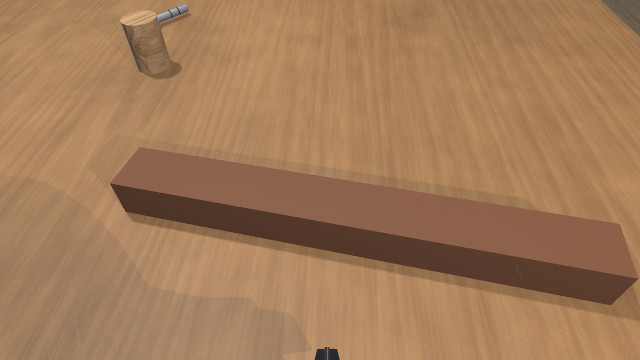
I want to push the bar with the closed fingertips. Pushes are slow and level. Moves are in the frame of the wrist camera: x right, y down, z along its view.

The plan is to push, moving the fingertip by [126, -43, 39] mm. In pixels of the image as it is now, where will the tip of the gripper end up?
[618, 217]

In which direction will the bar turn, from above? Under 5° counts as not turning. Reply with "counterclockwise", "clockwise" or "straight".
counterclockwise

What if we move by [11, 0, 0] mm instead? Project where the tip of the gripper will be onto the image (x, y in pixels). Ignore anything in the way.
[358, 357]
